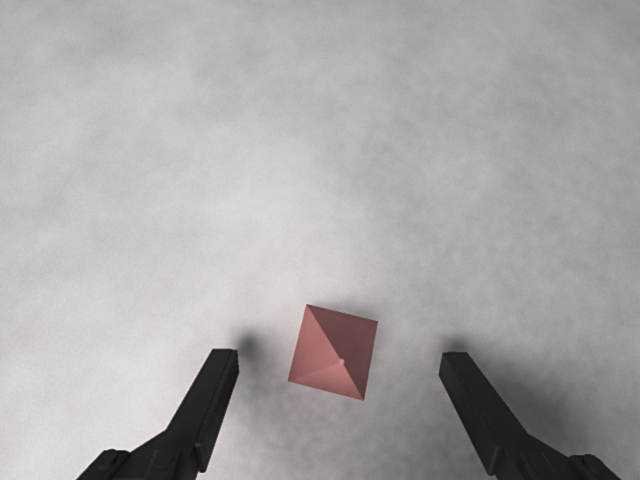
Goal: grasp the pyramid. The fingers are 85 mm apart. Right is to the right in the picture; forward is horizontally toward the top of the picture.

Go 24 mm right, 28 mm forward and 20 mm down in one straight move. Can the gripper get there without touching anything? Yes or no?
No
